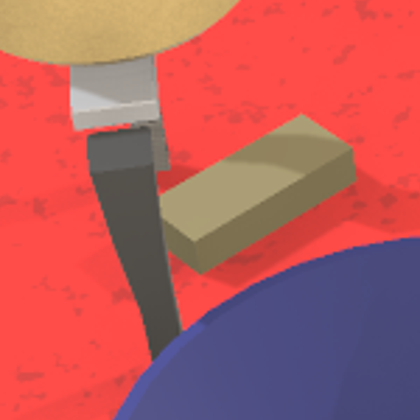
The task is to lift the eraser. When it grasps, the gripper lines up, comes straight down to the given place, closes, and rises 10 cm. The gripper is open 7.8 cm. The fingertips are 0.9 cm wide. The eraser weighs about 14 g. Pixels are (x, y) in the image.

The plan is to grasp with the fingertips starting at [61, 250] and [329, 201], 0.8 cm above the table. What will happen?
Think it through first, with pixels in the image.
Way in: clear.
The fingers overlap it by 0.5 cm from their tips.
They meet a corner or a slope.
That's too steep for friction to hold.
Answer: It slips out as the fingers close.
